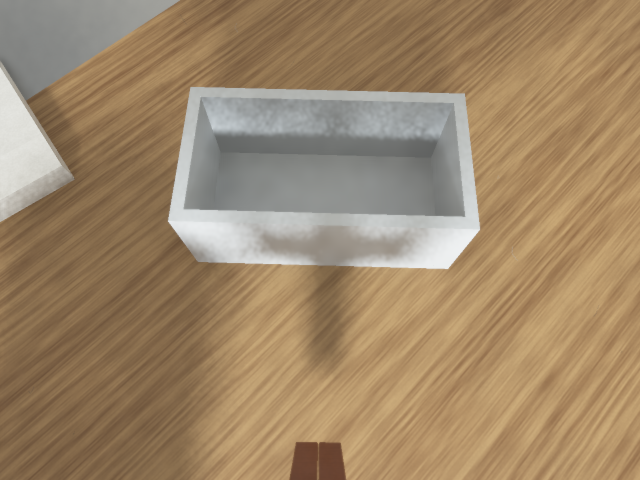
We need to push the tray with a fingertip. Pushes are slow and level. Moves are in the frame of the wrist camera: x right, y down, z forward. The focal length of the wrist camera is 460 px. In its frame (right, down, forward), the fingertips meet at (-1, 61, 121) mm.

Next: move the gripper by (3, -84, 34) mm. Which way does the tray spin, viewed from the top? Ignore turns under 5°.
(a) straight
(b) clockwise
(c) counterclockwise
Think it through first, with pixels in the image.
The push goes from (317, 472) to (326, 171).
In the image, it goes mostly up.
The center of mass is at (324, 186). Projected to the push's height, it's at (325, 170).
The push's line passes through the center of mass.
Pushing up, through the center of mass, slides it with almost no turn.
Answer: a
